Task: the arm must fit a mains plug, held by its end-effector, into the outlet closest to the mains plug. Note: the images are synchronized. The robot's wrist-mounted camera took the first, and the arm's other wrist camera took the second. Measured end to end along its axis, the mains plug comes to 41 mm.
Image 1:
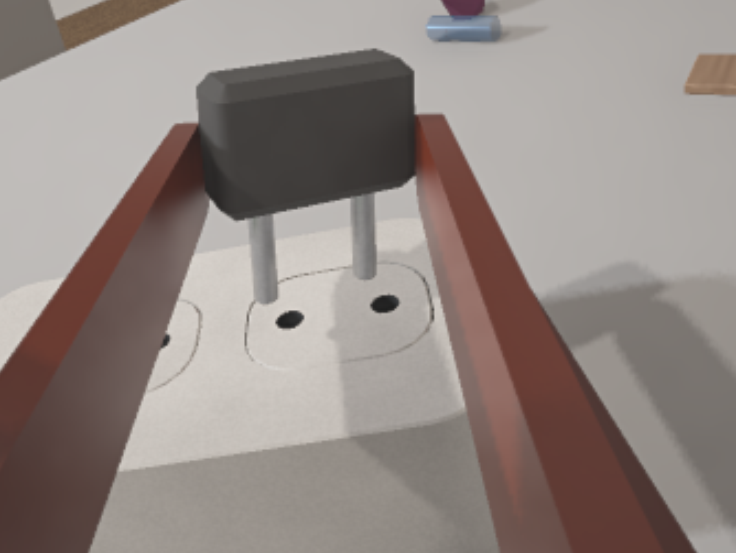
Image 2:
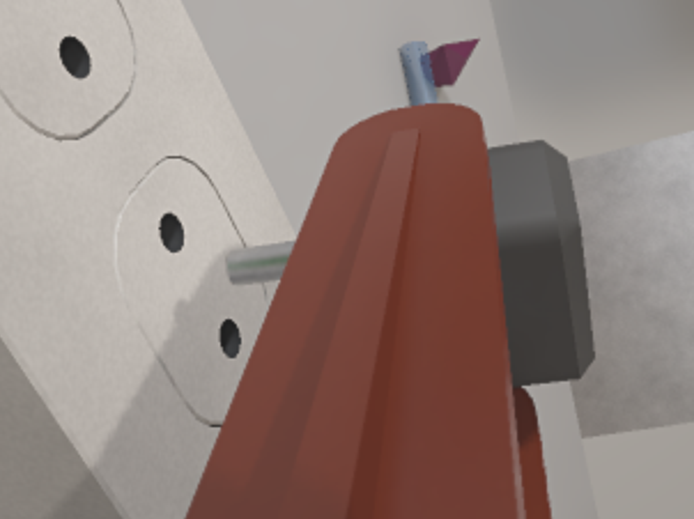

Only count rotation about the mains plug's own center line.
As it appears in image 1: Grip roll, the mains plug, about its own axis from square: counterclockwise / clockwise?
Counterclockwise
